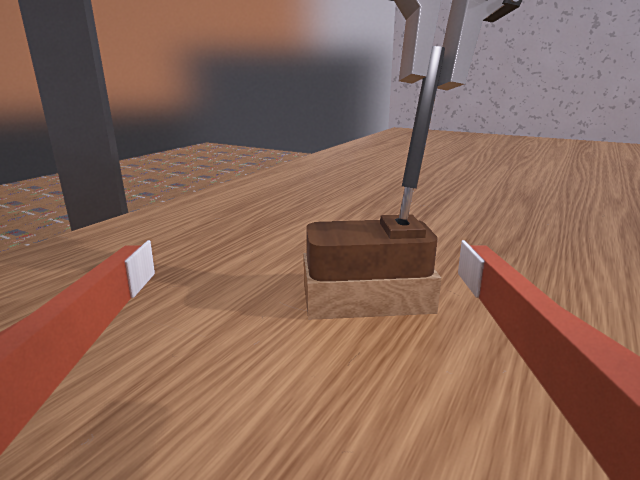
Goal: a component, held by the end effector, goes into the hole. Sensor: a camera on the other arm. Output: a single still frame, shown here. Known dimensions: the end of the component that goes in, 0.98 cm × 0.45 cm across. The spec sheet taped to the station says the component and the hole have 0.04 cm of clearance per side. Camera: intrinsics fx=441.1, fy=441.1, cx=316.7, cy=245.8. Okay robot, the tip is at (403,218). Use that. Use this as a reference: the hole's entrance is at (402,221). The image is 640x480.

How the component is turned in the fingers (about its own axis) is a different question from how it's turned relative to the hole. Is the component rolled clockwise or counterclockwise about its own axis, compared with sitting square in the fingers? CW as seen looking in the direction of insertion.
clockwise
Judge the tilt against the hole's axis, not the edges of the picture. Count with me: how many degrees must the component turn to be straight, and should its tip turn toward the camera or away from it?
13 degrees, away from the camera.
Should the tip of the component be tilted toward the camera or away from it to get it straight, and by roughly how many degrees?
Away from the camera, 13°
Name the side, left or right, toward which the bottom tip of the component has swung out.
left
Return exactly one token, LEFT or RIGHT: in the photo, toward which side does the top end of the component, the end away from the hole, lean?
RIGHT
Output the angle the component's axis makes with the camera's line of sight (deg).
85 deg
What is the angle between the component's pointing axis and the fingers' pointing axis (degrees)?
0 deg
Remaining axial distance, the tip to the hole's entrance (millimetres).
2.3 mm
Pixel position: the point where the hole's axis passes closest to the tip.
(402,217)
